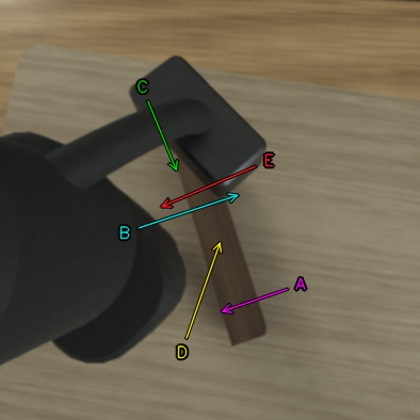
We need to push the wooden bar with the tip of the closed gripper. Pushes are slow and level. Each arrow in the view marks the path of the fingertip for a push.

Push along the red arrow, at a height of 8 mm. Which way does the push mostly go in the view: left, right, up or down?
left

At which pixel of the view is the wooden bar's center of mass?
(221, 243)

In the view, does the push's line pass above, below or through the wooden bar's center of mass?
Above it

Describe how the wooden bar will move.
It slides, and turns counterclockwise by about 40° (seen from above).
